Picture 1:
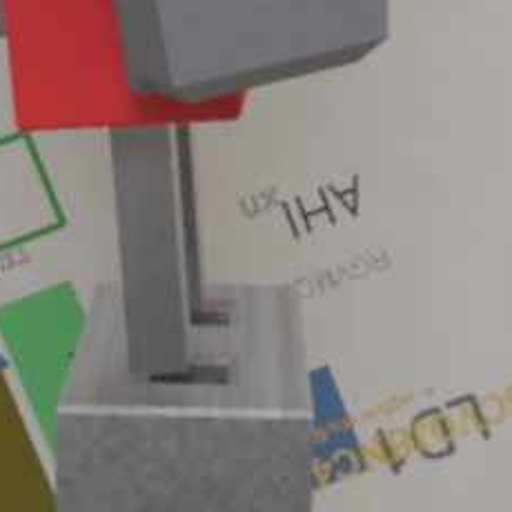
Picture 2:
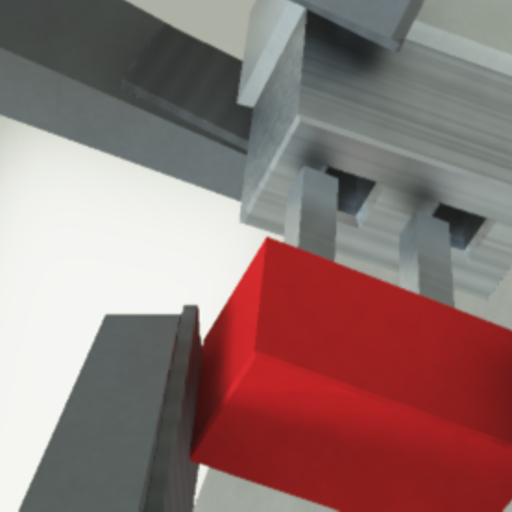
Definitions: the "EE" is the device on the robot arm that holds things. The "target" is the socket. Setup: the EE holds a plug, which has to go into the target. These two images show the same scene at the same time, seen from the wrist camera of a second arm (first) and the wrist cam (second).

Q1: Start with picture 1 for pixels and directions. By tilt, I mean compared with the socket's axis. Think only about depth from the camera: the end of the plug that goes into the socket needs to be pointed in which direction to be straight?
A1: Toward the camera
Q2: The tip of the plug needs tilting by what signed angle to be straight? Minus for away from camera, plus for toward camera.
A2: +2°
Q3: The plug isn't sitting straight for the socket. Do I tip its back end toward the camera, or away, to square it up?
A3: Away
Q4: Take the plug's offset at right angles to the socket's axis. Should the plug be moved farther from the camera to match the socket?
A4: Yes
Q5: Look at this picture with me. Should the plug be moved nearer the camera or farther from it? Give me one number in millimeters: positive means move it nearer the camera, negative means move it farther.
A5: -3.6 mm
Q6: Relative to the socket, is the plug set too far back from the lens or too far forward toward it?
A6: Too far forward toward the lens, 3.6 mm.
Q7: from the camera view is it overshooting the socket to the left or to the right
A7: to the left
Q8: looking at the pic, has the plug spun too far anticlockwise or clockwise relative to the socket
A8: clockwise
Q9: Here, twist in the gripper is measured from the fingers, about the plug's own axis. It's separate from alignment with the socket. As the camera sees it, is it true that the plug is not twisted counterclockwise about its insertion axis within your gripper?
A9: Yes
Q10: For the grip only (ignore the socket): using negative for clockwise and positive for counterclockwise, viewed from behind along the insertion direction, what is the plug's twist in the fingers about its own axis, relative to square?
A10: -27°
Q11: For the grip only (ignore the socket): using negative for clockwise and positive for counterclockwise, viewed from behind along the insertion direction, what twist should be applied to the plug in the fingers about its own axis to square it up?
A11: 27°
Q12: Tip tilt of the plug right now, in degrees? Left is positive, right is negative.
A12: -5°
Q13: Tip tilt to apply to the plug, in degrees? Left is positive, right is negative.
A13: +5°
